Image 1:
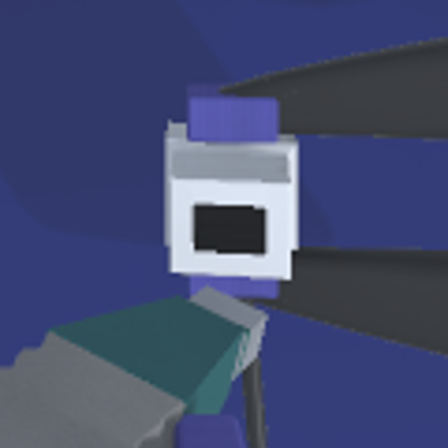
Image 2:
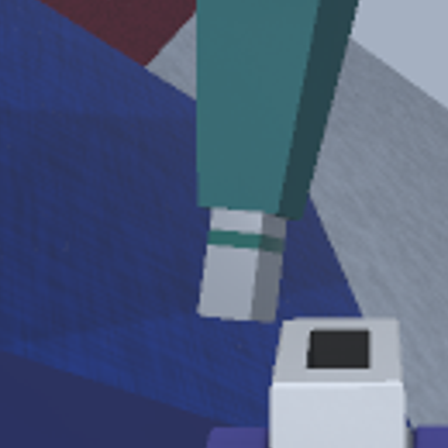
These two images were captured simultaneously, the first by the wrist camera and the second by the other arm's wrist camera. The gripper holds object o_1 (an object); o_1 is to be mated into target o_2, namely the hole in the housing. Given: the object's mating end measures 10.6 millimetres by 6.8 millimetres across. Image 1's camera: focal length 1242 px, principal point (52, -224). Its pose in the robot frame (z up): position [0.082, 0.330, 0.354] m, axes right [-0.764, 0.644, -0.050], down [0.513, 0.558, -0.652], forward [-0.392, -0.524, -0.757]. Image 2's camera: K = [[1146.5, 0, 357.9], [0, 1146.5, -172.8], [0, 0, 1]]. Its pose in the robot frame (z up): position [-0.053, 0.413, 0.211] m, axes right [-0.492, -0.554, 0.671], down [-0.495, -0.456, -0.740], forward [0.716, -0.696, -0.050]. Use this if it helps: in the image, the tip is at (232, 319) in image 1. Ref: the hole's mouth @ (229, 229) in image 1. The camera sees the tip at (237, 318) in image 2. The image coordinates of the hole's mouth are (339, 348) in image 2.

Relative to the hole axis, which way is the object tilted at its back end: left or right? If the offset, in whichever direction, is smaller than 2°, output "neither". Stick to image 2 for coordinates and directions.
right
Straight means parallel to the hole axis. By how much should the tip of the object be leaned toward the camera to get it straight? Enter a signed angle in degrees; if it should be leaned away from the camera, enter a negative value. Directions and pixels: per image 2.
-19.8°
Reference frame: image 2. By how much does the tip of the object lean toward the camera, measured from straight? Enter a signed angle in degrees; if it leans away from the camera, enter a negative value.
19.8°
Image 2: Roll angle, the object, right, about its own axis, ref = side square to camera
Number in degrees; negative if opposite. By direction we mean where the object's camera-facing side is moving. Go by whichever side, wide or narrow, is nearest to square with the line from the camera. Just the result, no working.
-18.6
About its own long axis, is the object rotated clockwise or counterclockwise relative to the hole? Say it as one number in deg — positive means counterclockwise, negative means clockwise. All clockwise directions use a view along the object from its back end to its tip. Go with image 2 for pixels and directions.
-13.9
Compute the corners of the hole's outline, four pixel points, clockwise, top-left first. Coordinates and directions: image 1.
(192, 203), (266, 206), (266, 255), (193, 251)
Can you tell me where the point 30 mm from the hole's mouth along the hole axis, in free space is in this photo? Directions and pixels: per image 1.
(226, 315)
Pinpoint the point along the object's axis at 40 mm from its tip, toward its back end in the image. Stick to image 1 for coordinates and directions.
(122, 414)
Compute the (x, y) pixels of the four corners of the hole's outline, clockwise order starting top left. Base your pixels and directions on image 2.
(309, 329), (370, 329), (370, 368), (305, 369)
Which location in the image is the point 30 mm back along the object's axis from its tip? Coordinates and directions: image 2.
(268, 79)
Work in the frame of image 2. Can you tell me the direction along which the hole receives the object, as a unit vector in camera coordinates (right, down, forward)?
[0.01, 1.00, -0.03]
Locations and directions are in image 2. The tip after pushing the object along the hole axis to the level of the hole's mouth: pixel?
(237, 350)
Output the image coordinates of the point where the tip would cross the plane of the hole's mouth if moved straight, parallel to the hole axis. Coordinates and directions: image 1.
(232, 307)
